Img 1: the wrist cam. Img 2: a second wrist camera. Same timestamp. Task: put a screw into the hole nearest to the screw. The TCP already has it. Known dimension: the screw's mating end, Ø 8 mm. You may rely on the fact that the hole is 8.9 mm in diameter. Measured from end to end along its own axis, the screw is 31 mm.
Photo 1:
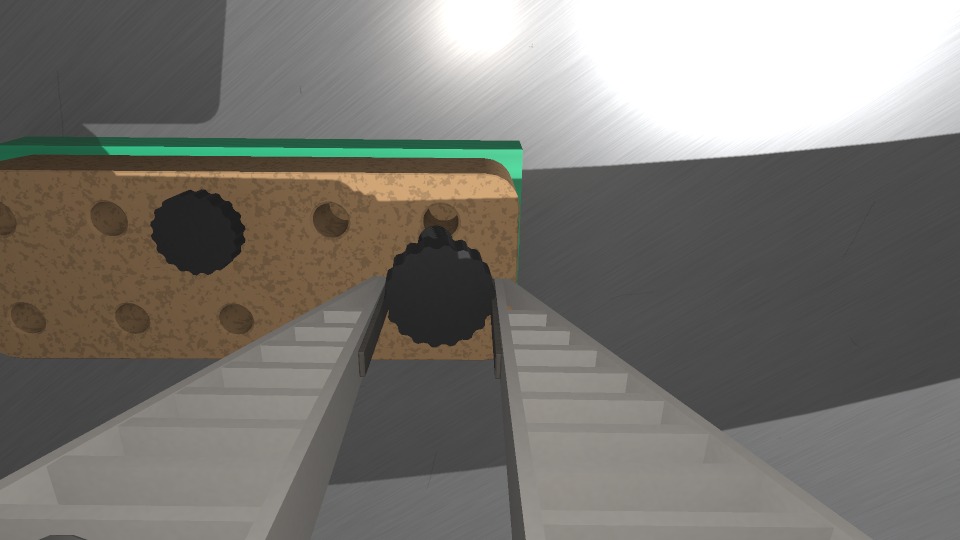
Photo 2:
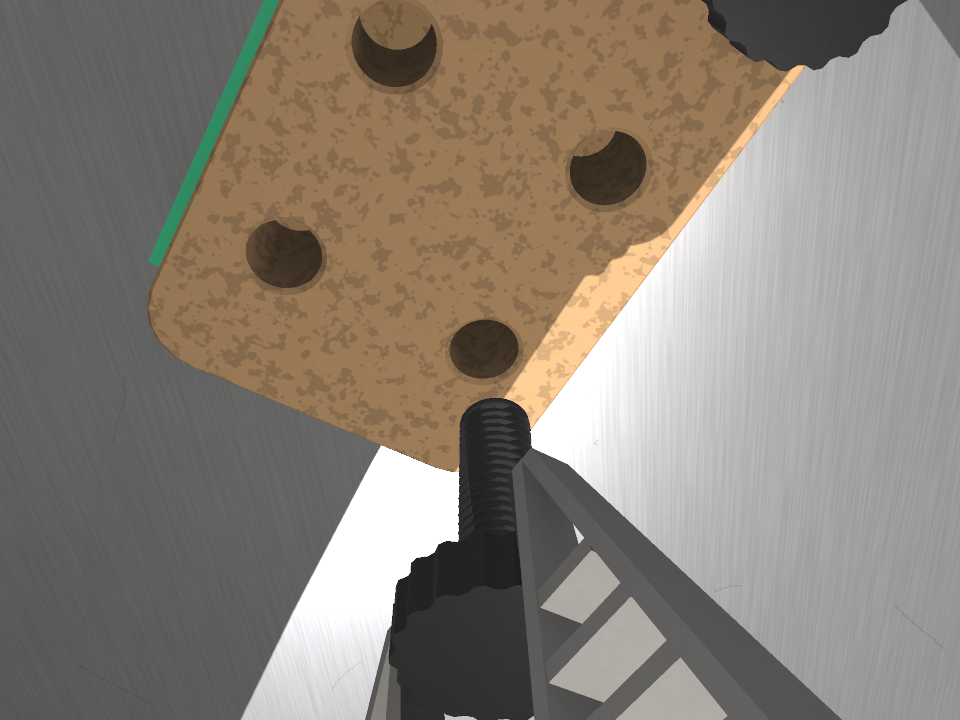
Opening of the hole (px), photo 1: (440, 222)
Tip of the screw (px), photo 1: (435, 241)
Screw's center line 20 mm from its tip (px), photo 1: (438, 275)
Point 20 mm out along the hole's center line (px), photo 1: (435, 247)
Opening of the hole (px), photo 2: (484, 352)
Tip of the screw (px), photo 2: (494, 423)
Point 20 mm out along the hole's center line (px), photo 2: (497, 449)
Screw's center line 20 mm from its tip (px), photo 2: (499, 561)
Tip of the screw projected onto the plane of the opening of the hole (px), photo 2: (484, 349)
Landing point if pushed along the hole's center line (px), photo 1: (439, 222)

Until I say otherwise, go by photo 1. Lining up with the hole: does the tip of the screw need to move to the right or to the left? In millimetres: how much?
Right, 0.3 mm

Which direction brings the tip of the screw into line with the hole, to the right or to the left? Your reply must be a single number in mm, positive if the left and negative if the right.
-0.3

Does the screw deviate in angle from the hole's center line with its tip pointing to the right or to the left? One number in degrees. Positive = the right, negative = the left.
-5

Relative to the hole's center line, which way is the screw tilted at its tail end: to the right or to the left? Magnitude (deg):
Right, 5 degrees
